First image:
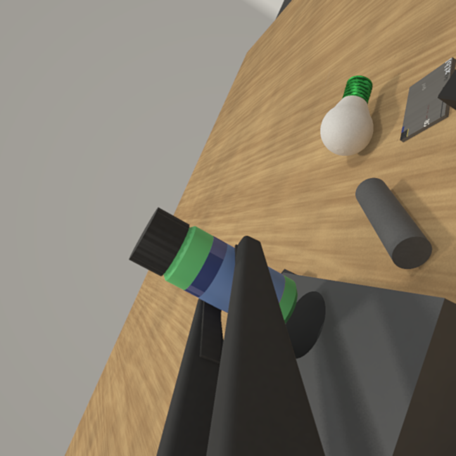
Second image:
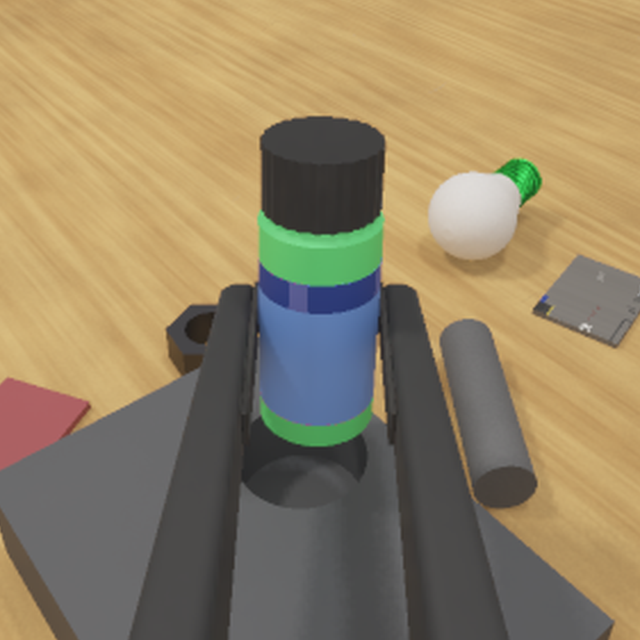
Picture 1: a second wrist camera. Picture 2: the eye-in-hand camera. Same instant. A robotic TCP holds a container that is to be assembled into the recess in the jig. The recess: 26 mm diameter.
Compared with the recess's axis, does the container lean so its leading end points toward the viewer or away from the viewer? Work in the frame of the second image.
toward
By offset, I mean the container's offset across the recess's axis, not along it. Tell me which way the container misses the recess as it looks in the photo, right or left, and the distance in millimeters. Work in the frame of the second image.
Right, 3.0 millimeters
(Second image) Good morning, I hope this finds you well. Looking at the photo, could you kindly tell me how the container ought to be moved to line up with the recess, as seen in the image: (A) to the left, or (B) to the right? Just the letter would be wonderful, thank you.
A
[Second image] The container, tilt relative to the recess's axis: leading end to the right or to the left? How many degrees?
left, 1°
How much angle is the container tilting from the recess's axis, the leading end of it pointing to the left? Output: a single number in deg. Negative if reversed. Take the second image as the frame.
+1
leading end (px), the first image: (283, 308)
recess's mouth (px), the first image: (303, 324)
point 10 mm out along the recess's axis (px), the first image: (280, 314)
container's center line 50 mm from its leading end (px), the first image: (160, 242)
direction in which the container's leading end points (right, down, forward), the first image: [0.85, 0.48, 0.20]
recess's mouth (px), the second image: (301, 453)
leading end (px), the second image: (316, 415)
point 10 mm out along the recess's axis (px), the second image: (300, 417)
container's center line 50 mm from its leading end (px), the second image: (322, 175)
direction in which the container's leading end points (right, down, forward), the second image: [-0.02, 0.89, 0.46]
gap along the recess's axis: 0.0108 m
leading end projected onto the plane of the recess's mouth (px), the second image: (316, 454)
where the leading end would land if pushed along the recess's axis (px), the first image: (308, 319)
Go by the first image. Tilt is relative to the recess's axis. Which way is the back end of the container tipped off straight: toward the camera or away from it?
The back end is tipped away from the camera.
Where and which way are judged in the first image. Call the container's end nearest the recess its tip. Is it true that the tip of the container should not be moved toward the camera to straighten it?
Yes
